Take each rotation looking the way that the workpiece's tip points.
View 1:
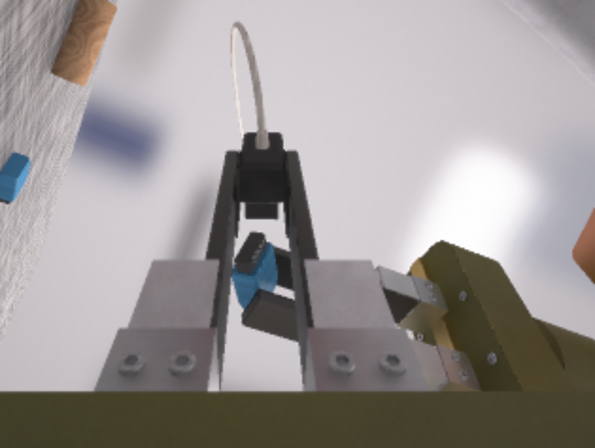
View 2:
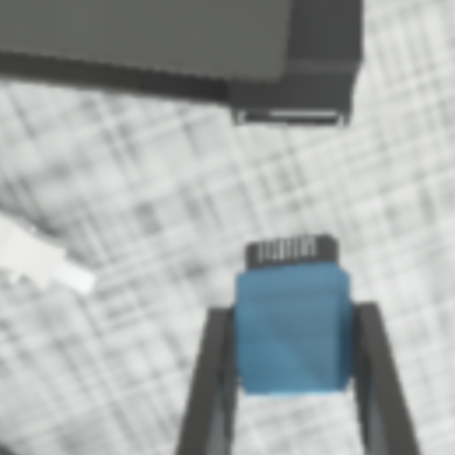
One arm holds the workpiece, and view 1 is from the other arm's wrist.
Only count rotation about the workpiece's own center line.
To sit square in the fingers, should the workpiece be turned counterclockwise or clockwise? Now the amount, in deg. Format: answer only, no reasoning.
21° clockwise
